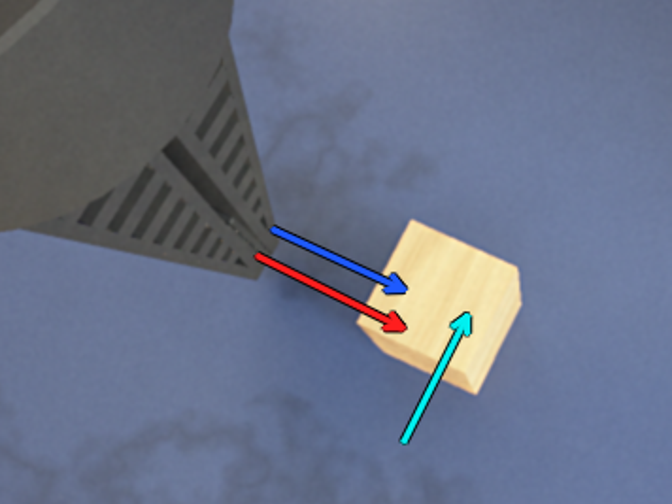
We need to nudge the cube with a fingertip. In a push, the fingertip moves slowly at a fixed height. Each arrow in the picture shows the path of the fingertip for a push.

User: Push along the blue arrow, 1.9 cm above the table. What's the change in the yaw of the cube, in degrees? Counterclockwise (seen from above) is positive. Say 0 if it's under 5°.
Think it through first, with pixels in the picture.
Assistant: The push goes from (273, 229) to (403, 289).
In the picture, it goes mostly right.
The center of mass is at (445, 312). Projected to the push's height, it's at (443, 307).
The push's line passes through the center of mass.
Pushing right, through the center of mass, slides it with almost no turn.
Answer: 0
